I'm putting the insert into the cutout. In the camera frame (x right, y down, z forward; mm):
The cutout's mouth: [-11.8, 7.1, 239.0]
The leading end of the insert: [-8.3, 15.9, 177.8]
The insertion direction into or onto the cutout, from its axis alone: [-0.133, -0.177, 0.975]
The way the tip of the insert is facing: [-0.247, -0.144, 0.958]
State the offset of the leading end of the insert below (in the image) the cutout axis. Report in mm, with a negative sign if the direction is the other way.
-2.2
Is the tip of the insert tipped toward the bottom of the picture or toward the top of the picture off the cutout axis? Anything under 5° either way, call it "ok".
ok
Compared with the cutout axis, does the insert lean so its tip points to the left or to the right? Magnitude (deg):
7° left
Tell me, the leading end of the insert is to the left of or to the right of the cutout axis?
Left
